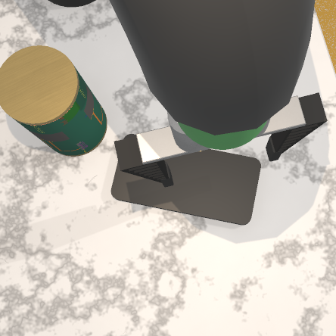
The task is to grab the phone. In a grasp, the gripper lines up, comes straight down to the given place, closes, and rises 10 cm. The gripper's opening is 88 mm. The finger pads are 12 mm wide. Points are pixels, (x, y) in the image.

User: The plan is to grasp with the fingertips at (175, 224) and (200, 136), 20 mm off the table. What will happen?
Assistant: The fingers miss it, and close on air.
